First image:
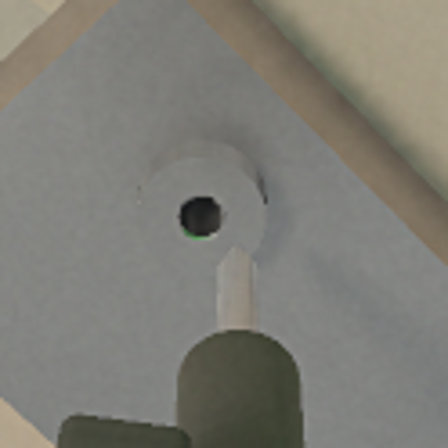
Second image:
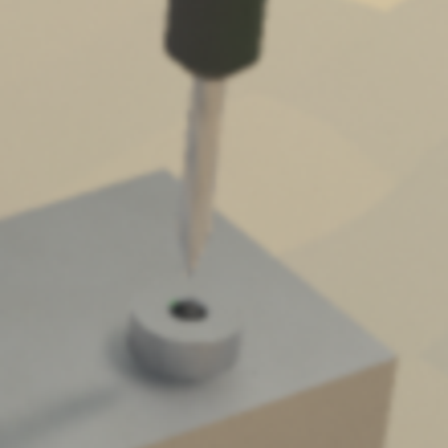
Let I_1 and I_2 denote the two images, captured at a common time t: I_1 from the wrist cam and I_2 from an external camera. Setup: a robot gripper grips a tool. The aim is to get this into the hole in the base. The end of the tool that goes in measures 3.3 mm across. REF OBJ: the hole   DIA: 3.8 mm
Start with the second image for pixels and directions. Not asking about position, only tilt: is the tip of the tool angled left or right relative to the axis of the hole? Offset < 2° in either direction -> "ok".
ok
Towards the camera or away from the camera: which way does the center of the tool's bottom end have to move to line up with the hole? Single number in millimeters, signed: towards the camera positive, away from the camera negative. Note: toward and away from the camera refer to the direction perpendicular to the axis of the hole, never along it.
-3
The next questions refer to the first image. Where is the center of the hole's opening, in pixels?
(201, 218)
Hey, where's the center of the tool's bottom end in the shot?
(237, 247)
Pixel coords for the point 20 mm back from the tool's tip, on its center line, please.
(238, 352)
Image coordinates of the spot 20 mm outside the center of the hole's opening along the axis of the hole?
(194, 313)
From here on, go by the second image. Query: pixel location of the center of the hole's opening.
(187, 309)
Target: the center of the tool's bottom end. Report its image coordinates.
(189, 274)
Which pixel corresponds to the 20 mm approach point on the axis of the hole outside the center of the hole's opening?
(209, 135)
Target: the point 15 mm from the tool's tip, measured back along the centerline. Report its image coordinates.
(202, 143)
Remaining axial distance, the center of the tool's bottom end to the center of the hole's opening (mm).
6 mm
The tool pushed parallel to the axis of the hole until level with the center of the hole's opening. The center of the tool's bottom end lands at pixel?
(182, 327)
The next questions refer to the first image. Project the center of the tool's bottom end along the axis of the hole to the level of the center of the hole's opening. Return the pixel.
(238, 220)
